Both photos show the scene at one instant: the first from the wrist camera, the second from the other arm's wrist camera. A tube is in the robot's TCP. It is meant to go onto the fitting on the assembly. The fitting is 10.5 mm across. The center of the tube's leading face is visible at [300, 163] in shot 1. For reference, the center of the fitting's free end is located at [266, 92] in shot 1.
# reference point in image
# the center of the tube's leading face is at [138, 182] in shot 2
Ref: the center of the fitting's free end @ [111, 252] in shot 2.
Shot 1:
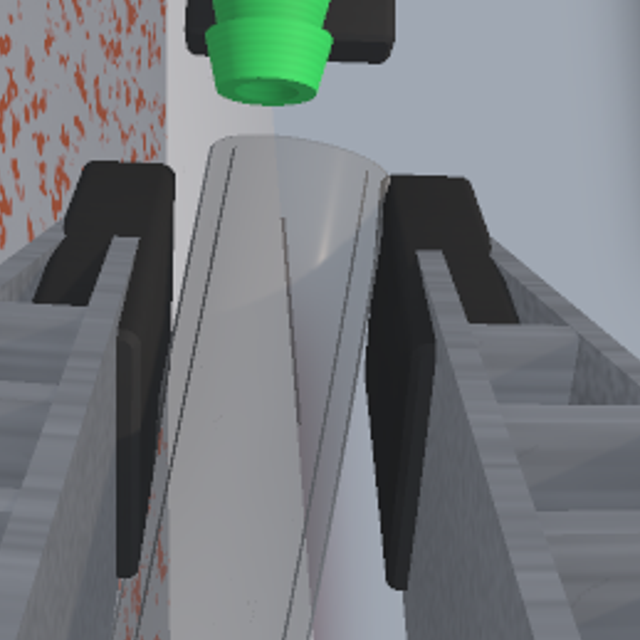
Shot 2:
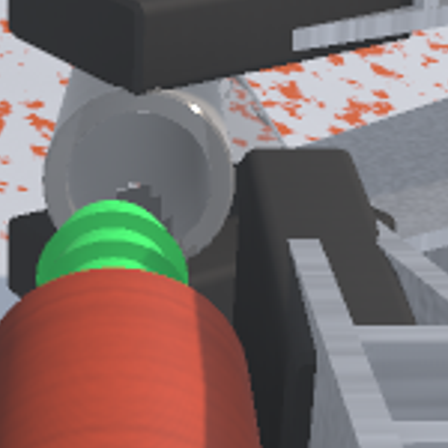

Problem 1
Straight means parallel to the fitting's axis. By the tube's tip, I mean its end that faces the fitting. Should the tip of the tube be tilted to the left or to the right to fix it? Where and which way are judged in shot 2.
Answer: The tip should be tilted to the right.
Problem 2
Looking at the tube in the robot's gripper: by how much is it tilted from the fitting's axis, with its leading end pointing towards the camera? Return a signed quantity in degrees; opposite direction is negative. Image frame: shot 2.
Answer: 7.9
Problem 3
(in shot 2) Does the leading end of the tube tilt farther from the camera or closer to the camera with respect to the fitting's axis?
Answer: closer
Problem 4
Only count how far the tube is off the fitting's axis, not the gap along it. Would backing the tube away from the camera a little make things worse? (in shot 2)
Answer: No
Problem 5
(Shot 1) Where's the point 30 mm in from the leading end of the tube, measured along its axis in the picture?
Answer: [228, 544]
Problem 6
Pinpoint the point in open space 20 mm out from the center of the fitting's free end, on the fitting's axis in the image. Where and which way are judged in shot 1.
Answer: [254, 338]
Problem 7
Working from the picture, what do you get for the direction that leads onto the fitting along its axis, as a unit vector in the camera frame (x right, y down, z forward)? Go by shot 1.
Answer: [0.05, -0.94, 0.33]
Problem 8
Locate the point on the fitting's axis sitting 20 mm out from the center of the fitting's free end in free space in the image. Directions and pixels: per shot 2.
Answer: [110, 152]
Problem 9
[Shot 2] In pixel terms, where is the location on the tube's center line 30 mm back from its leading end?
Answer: [143, 102]
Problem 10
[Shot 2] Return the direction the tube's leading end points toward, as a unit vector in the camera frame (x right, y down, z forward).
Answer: [-0.04, 0.10, -0.99]
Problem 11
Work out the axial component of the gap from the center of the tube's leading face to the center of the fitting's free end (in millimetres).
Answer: 6.3 mm
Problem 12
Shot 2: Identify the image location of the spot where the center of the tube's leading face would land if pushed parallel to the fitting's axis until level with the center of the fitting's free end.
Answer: [140, 216]
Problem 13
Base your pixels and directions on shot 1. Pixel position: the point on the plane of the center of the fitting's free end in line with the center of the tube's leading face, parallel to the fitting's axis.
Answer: [303, 86]
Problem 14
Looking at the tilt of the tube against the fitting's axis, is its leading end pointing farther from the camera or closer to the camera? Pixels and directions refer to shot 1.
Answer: farther
